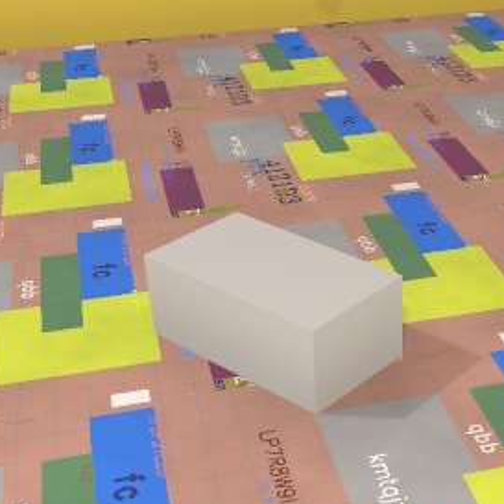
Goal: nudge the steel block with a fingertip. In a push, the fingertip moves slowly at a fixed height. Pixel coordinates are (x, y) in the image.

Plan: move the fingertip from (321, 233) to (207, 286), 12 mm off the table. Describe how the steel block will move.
It slides, and turns counterclockwise by about 25° (seen from above).
